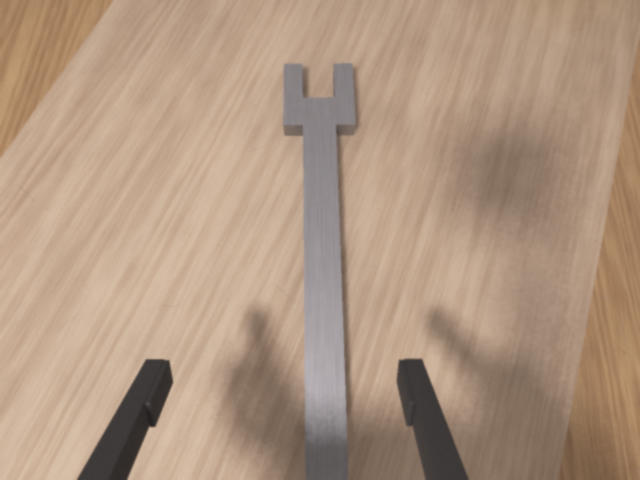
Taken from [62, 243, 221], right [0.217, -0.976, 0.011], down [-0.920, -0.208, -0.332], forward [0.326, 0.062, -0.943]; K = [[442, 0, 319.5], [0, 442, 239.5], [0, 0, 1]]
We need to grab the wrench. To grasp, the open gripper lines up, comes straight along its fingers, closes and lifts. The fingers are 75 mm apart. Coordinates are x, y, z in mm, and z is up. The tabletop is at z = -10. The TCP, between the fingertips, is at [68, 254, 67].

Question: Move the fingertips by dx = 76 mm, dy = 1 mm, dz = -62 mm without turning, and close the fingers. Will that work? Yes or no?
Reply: No

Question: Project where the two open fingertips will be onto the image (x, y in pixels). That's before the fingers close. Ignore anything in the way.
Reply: [253, 228] and [397, 228]

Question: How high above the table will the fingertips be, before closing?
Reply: 16 mm

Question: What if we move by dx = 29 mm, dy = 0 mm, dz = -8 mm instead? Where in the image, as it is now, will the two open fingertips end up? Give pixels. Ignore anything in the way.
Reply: [203, 292] and [405, 292]

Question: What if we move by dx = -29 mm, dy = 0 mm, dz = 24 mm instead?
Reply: [106, 479] and [396, 478]

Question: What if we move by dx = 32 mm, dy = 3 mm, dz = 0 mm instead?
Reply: [193, 277] and [403, 277]

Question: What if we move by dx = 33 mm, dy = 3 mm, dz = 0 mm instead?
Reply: [193, 273] and [403, 273]
